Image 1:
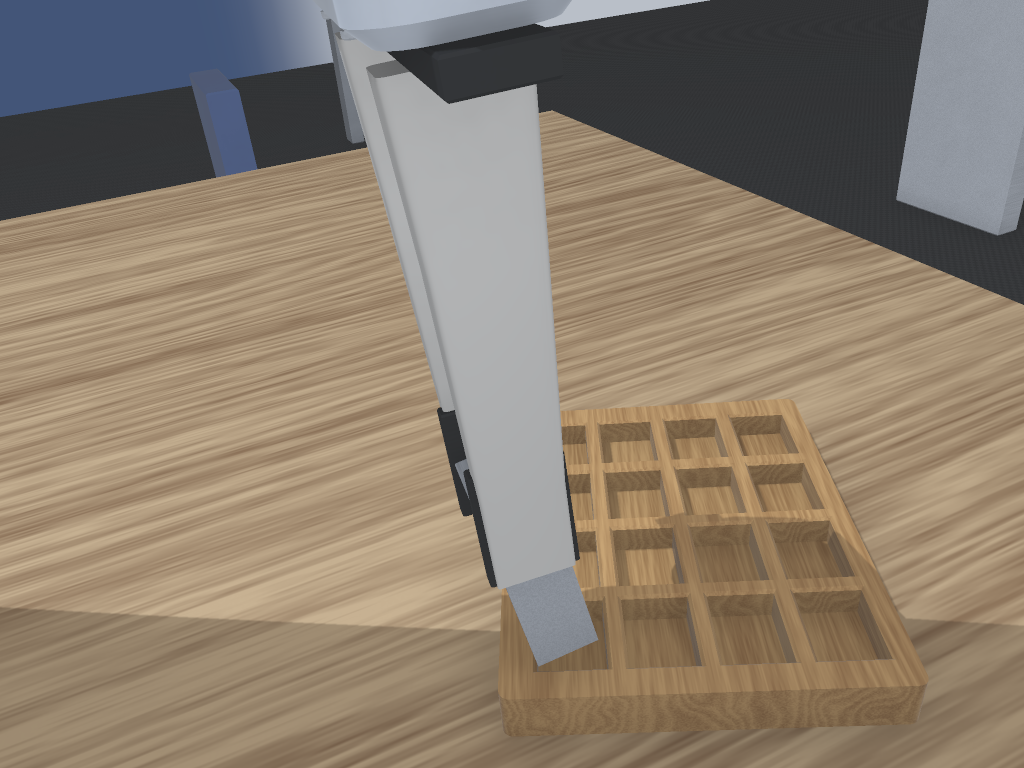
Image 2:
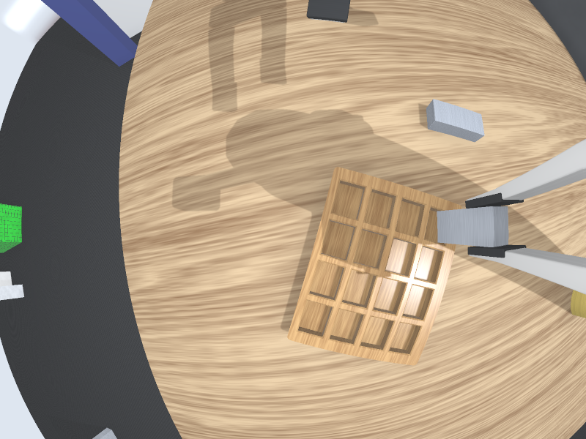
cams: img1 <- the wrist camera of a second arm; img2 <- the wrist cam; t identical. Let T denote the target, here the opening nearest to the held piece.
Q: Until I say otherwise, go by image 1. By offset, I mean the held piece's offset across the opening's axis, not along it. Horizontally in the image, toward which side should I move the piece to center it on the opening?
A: The right.
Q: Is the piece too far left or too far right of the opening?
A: left
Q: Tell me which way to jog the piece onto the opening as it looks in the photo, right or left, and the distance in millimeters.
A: Right, 4.2 millimeters
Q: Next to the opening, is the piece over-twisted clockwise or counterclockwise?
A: counterclockwise
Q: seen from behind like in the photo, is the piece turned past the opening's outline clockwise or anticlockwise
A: anticlockwise
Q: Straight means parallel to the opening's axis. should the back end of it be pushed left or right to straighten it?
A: right
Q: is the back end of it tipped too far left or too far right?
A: left
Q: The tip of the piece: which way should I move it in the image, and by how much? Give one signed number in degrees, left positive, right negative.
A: 12°
